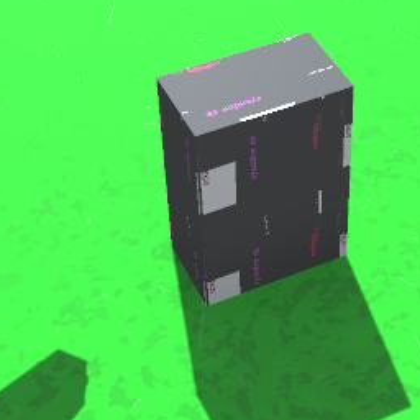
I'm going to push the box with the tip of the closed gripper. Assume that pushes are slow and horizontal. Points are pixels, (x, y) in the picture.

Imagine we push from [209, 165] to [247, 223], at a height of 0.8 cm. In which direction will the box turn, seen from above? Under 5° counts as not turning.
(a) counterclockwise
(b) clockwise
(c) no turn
c
